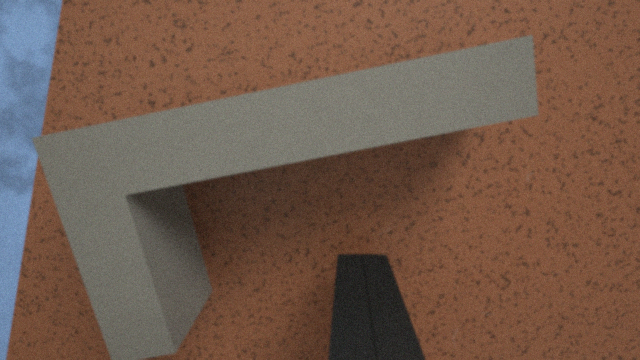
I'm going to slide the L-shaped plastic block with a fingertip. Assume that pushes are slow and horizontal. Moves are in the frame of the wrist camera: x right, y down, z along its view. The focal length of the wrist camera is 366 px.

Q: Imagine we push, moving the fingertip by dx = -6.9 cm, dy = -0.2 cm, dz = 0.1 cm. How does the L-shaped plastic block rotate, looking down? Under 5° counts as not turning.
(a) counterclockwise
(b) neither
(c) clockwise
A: c

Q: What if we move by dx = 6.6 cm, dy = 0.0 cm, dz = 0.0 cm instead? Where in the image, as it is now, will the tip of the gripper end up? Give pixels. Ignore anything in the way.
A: (598, 272)
